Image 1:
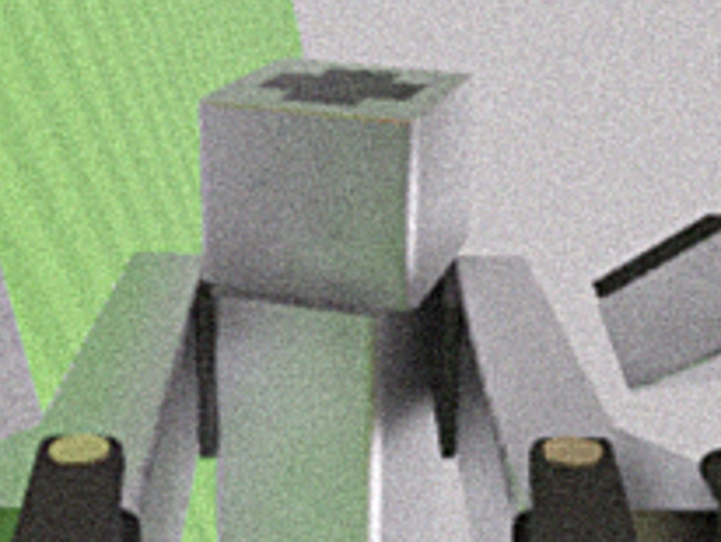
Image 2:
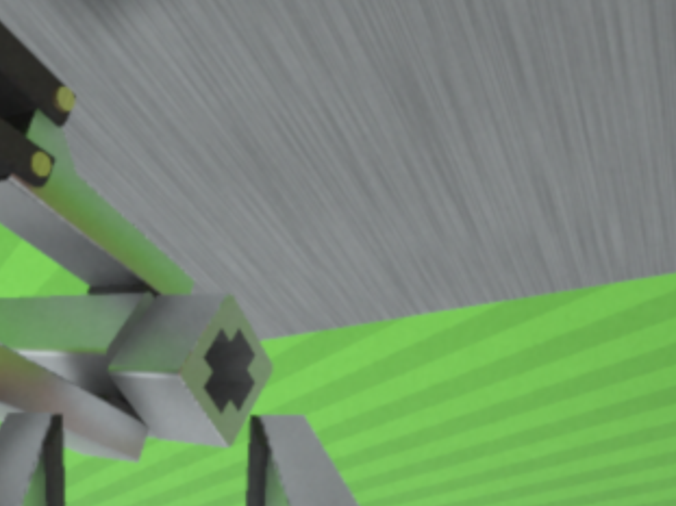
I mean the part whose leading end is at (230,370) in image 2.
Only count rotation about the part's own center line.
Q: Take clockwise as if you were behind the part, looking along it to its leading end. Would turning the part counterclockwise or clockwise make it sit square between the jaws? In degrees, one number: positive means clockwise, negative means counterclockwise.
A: +20
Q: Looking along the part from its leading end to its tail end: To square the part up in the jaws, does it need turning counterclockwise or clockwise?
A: counterclockwise
